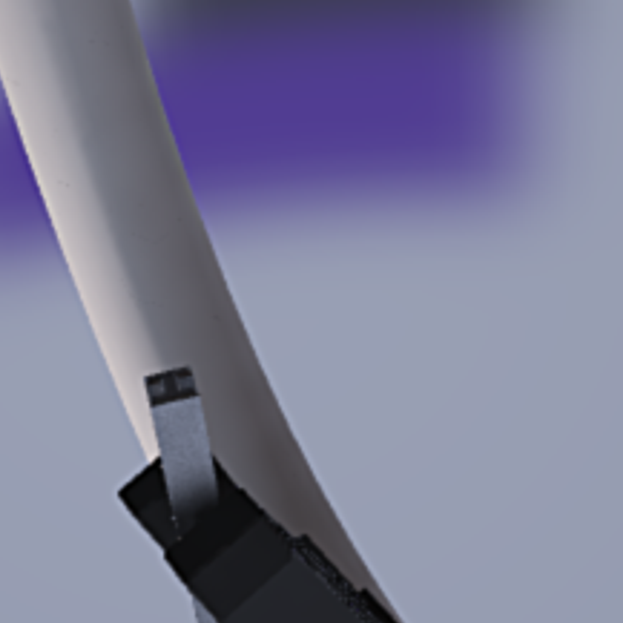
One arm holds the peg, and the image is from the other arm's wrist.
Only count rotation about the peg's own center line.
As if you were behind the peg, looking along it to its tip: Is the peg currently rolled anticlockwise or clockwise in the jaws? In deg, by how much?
17.9 deg anticlockwise
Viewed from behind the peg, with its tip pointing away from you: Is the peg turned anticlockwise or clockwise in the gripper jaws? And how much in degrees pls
17.9 deg anticlockwise
